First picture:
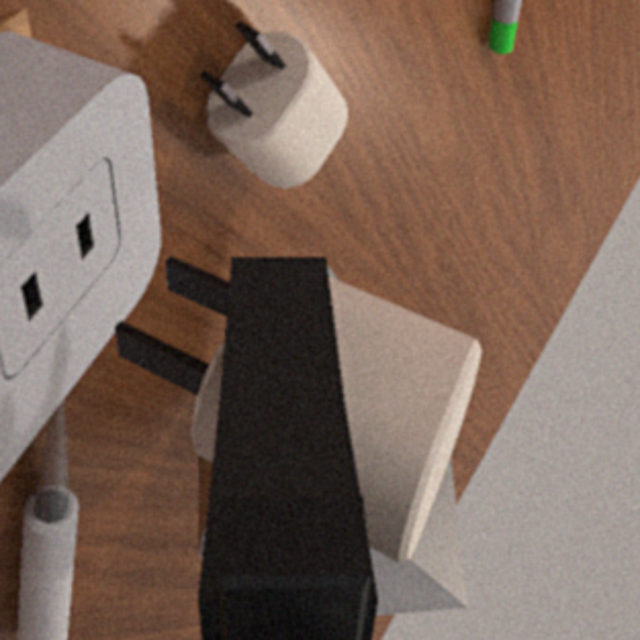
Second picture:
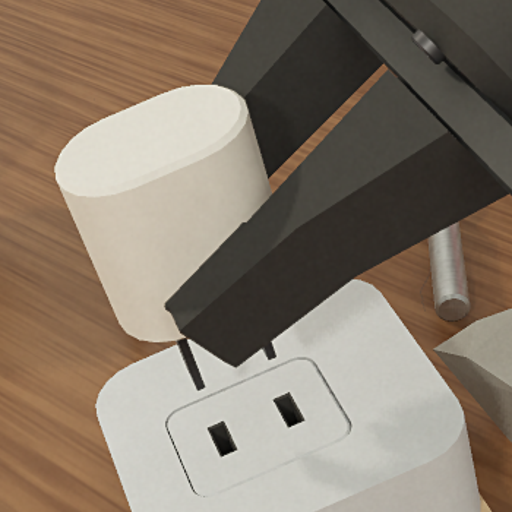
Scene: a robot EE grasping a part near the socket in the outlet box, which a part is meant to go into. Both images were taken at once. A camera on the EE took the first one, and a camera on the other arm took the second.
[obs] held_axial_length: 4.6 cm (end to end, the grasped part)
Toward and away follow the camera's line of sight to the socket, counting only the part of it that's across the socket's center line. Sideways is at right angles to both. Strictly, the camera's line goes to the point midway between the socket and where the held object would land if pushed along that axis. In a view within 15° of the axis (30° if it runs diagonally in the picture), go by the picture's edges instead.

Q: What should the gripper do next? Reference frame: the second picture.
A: It's lined up and straight, so slide it straight in.
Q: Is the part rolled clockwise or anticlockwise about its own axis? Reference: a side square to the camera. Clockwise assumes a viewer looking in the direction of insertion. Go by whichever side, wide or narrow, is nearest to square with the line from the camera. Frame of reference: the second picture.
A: anticlockwise
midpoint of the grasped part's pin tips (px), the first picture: [143, 303]
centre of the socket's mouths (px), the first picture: [59, 265]
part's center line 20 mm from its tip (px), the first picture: [265, 361]
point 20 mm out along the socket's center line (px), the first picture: [171, 318]
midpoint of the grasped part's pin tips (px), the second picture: [231, 364]
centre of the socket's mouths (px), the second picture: [255, 424]
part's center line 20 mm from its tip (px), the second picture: [198, 273]
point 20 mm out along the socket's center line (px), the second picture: [225, 342]
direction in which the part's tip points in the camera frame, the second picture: [0.28, 0.67, 0.69]
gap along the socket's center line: 15 mm
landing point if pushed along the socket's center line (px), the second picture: [254, 424]
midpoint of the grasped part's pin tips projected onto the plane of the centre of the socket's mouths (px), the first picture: [60, 264]
